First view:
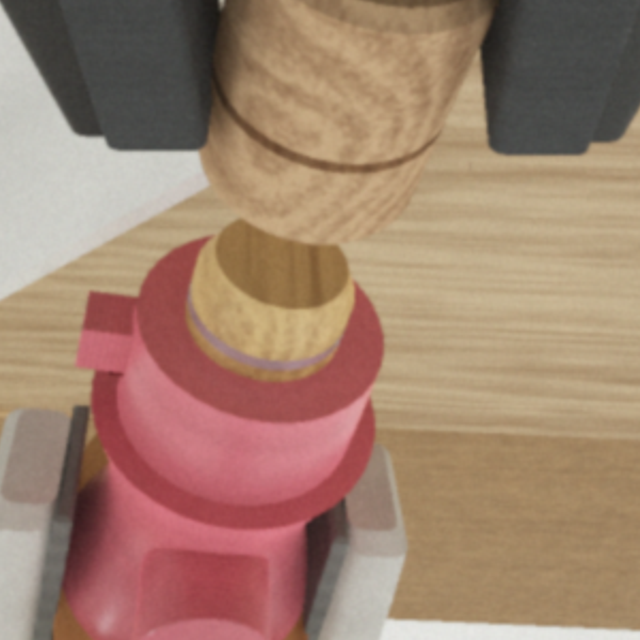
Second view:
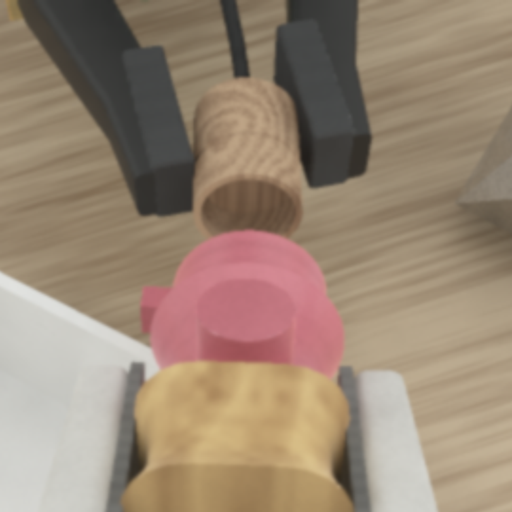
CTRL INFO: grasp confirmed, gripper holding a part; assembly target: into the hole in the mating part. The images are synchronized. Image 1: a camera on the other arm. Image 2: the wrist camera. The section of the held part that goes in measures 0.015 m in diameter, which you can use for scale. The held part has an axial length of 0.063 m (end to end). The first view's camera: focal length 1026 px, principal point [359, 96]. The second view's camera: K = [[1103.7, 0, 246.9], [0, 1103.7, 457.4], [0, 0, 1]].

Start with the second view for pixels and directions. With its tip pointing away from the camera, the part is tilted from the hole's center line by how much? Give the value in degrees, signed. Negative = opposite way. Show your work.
If it were straight, the part would be seen about 49° from end-on
It's seen about 36° from end-on
Its back end leans 49 - 36 = 13° toward the camera, so its tip points away from the camera
Final answer: 13

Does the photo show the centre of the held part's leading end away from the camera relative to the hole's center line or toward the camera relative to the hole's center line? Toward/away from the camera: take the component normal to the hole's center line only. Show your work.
The second view: tip at [251, 265], hole at [248, 214]
The first view: tip at [283, 258], hole at [309, 151]
Let g be the gap along the axis, d the offset away from the second view's camera, and s the offset to the right in the second view
s ≈ 0.3 mm
In the second view it looks 8.1 mm out along the axis: 0.73 g + 0.69 d = 8.1
In the first view it looks 10.1 mm out along the axis: 0.66 g - 0.74 d - 0.14 s = 10.1
Solving: g = 13.0 mm, d = -2.1 mm
Final answer: toward
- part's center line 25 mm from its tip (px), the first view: [226, 434]
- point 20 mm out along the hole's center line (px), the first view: [269, 281]
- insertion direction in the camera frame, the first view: [0.23, -0.67, -0.71]
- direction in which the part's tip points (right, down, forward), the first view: [0.27, -0.81, -0.52]
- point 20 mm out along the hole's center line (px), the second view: [250, 307]
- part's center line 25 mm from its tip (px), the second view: [246, 367]
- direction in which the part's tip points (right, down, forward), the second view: [0.03, -0.71, 0.70]
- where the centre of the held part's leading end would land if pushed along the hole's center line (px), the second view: [249, 205]
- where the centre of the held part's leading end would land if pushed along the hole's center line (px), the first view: [311, 170]
